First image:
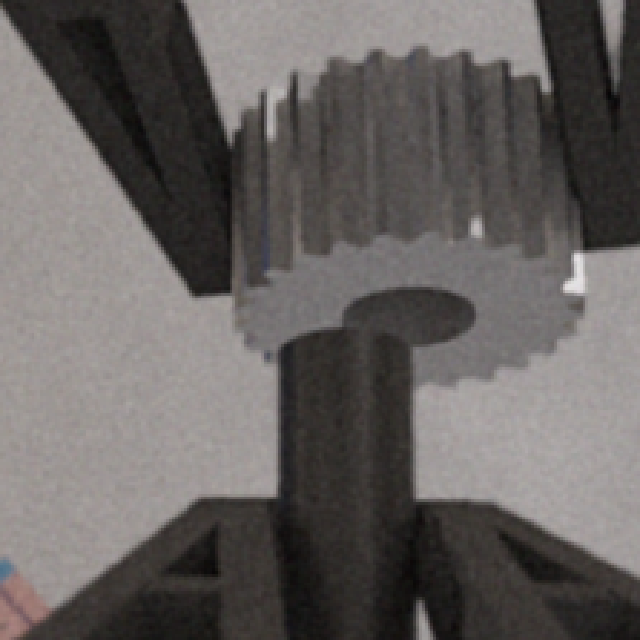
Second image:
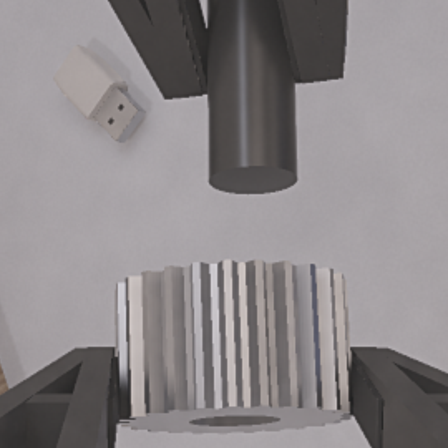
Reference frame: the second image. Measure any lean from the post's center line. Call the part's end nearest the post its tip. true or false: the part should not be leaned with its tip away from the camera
false
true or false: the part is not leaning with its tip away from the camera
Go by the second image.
true
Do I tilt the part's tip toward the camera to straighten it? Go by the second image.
No.
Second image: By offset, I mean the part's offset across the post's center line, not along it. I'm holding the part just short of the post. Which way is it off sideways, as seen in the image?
Left.
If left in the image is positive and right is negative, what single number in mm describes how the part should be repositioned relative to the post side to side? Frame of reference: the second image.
-3 mm
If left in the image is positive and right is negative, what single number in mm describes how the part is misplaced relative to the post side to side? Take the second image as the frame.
+3 mm
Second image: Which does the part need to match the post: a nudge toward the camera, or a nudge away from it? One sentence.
It needs a nudge toward the camera.
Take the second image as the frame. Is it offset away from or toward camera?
Away
